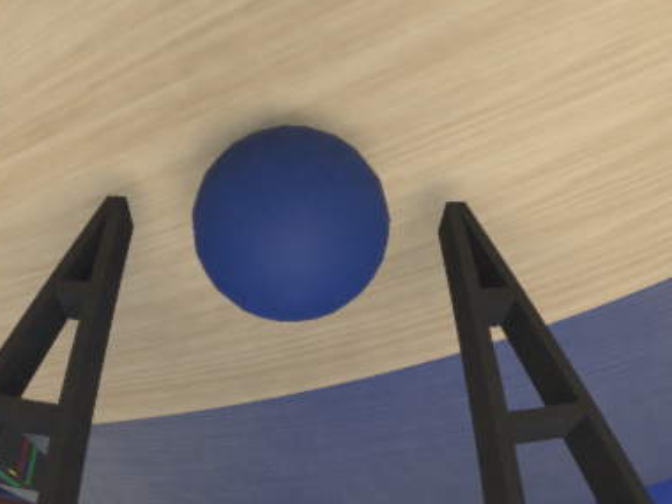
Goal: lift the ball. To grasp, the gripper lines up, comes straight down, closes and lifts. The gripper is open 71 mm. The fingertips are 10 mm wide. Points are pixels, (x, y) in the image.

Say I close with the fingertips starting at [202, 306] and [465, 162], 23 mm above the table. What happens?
It's held firmly, and lifts cleanly.
